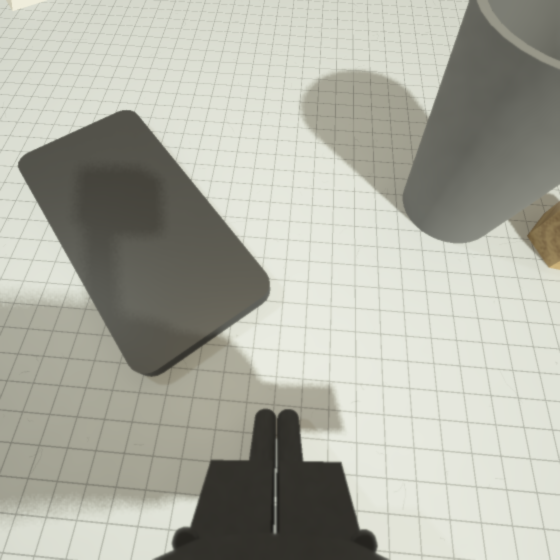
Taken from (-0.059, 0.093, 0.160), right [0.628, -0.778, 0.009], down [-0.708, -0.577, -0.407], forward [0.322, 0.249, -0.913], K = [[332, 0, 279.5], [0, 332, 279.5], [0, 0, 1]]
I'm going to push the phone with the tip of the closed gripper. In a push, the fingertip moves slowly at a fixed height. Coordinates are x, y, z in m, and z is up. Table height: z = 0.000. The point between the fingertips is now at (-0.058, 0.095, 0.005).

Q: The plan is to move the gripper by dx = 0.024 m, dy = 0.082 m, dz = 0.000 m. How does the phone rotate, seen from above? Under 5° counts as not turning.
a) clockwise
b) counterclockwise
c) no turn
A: c
